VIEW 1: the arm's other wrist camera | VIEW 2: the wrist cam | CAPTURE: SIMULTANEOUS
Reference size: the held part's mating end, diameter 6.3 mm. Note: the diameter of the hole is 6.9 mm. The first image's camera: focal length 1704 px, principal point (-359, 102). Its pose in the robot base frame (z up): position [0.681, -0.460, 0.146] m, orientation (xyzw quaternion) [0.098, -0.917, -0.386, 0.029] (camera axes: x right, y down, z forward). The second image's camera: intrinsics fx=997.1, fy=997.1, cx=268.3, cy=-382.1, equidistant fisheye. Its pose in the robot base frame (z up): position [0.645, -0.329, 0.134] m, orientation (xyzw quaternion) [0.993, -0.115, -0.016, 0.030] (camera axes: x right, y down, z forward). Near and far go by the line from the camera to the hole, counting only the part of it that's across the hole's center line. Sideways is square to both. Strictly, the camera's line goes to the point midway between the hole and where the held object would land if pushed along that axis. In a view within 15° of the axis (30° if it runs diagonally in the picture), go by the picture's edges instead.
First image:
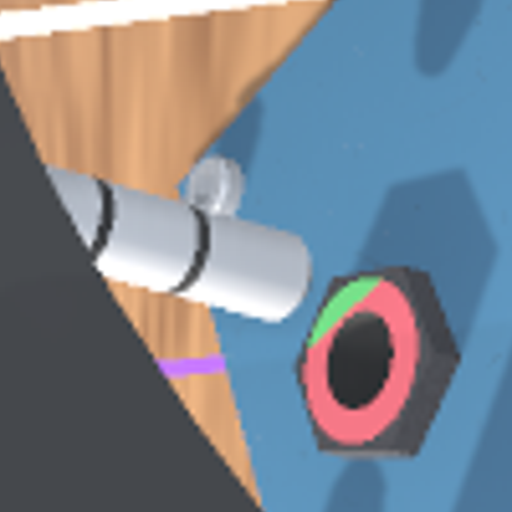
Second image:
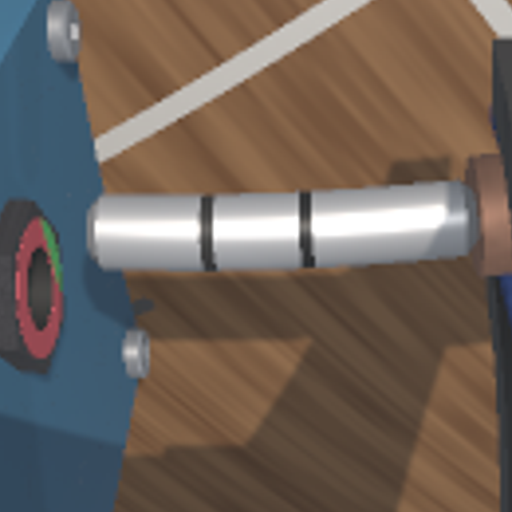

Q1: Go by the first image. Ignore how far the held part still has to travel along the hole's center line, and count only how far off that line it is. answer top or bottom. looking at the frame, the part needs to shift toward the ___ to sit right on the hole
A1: bottom

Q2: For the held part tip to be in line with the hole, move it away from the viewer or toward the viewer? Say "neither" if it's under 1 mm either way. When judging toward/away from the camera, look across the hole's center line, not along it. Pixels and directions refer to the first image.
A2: toward

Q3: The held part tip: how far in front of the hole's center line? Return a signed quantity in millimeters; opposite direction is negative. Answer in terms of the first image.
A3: -5.1

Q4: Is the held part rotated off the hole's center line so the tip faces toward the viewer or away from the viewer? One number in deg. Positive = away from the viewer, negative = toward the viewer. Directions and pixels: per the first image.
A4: 1.8

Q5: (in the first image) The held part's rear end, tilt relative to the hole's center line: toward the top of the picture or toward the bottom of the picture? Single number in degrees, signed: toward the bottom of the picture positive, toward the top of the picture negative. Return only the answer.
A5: -0.9

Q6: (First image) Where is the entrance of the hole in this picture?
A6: (359, 359)

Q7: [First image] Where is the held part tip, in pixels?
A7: (291, 279)

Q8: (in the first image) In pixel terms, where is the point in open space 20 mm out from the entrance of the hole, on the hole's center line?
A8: (98, 296)

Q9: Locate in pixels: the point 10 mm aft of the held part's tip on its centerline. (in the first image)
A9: (169, 246)

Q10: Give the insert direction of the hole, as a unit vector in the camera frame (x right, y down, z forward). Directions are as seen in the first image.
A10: [0.95, 0.24, 0.22]

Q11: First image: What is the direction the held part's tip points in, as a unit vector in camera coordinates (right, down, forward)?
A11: [0.93, 0.26, 0.25]

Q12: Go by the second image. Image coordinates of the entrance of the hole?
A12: (40, 288)

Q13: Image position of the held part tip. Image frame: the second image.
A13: (92, 231)

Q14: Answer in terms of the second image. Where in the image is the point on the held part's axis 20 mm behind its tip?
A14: (346, 227)

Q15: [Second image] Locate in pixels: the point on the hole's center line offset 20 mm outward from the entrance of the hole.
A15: (307, 283)

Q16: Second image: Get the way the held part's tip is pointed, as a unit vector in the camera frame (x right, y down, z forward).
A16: [-1.00, 0.07, 0.04]

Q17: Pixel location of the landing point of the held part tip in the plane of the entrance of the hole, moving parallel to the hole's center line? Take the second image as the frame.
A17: (56, 230)

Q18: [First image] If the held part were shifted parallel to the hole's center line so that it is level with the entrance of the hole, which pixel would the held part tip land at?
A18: (327, 289)
